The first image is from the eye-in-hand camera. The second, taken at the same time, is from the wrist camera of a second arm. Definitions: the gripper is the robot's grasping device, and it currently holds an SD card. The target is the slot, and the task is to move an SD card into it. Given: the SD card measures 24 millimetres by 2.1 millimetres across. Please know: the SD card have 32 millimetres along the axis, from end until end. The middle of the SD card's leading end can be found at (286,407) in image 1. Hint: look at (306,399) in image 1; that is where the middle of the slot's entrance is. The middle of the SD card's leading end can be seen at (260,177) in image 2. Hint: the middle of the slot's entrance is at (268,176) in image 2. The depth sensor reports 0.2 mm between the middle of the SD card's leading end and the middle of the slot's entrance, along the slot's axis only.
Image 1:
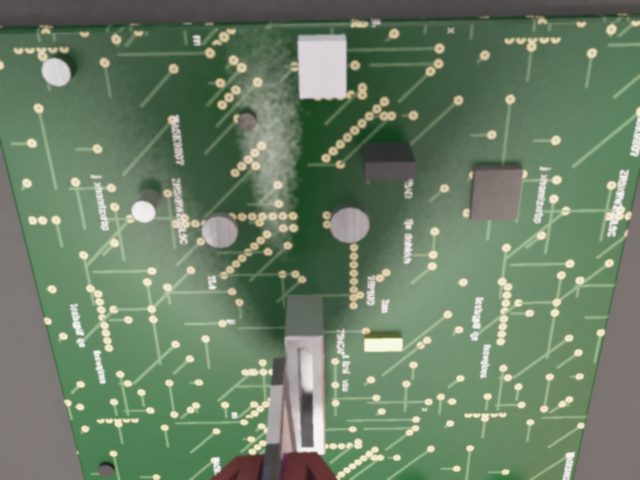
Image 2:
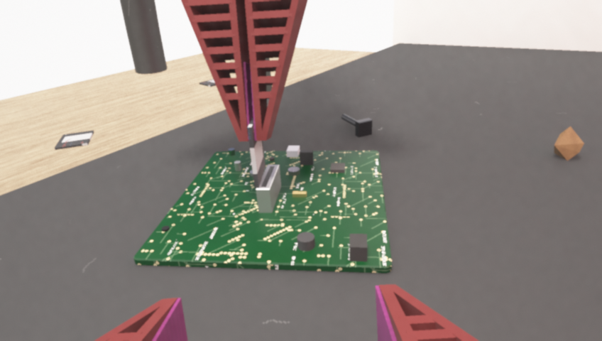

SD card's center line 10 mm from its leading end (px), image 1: (283,446)
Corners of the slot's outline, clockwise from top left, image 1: (297,347), (311,347), (314,447), (301,447)
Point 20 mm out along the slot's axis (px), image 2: (264,140)
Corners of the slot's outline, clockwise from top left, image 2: (270,166), (274,166), (266,187), (260,186)
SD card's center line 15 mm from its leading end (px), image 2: (257,150)
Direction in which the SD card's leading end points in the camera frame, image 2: [0.06, 0.90, 0.43]
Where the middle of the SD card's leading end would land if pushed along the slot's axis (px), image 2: (260,177)
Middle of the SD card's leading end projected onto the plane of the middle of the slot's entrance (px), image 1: (286,406)
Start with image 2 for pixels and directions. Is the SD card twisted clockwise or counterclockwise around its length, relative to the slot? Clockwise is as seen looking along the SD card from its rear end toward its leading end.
Counterclockwise
